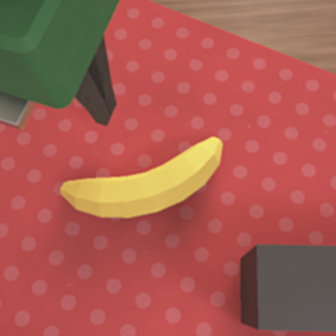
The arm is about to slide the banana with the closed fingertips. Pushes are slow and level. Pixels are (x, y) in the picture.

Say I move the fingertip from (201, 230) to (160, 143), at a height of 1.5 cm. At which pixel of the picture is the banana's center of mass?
(148, 184)

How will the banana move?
It slides, and turns counterclockwise by about 50° (seen from above).
